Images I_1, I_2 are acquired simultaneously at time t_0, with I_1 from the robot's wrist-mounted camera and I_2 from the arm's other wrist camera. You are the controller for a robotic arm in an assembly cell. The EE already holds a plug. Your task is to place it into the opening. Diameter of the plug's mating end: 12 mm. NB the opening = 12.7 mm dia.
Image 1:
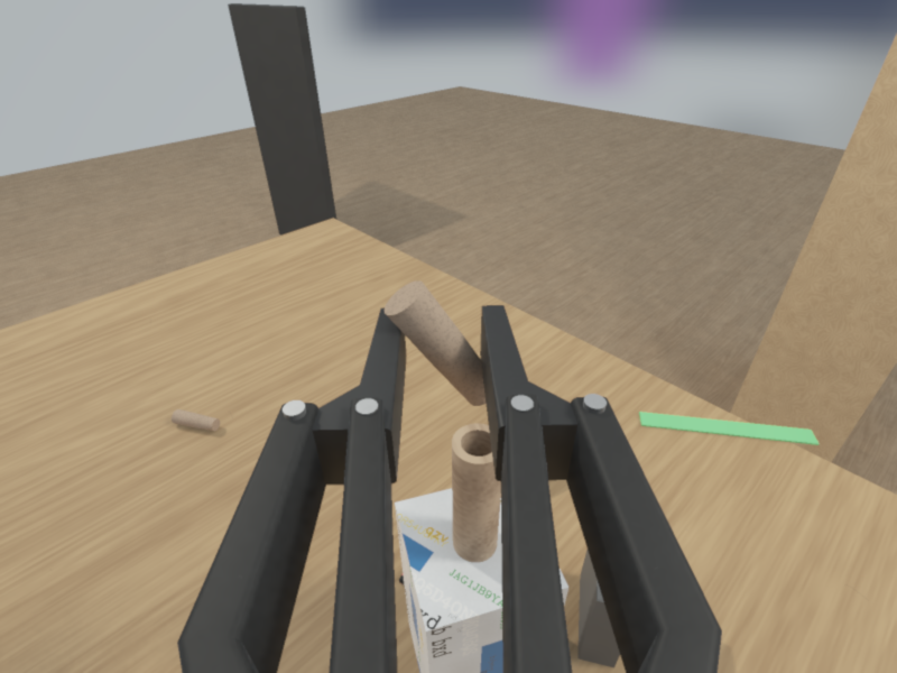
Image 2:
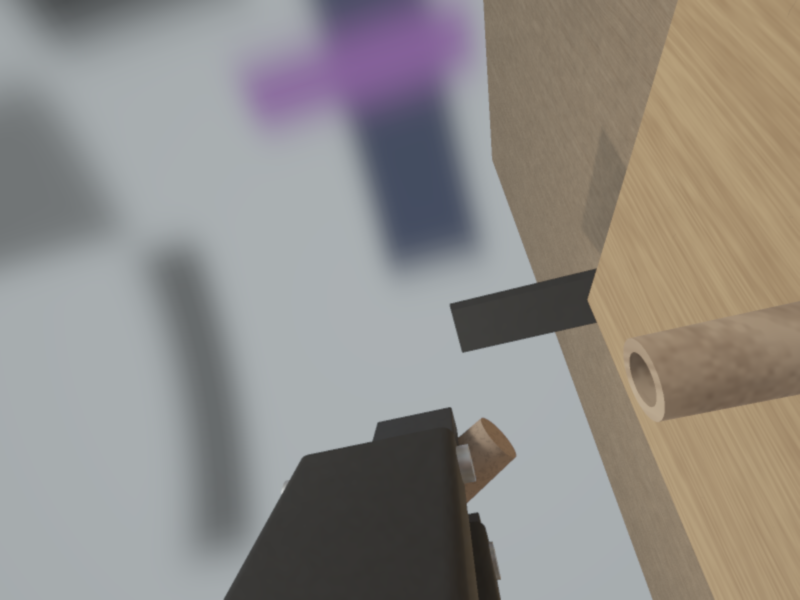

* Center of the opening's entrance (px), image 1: (478, 442)
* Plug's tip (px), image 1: (483, 392)
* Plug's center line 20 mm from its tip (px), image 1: (446, 348)
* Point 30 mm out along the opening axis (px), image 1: (480, 379)
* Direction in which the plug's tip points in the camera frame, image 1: [0.56, 0.67, 0.49]
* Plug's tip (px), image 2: (498, 437)
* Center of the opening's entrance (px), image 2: (642, 379)
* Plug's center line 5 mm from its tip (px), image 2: (481, 451)
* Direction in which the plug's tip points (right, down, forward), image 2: [0.67, -0.71, -0.22]
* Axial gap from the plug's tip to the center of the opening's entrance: 35 mm
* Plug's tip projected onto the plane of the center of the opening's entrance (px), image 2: (669, 403)
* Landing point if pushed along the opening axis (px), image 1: (480, 468)
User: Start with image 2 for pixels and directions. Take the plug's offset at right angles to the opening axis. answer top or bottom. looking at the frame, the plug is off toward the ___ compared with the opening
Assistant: bottom
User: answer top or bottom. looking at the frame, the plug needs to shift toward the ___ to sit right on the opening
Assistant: top
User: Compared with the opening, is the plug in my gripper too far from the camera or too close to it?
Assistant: It's too close to the camera.
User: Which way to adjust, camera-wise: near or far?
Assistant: Far.
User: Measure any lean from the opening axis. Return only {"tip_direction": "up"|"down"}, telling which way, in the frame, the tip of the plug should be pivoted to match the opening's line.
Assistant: {"tip_direction": "down"}
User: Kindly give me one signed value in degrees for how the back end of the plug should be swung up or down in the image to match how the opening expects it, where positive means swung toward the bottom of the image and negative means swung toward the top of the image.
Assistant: -28°
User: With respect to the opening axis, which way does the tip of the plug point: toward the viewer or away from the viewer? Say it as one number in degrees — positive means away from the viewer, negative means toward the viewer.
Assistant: -18
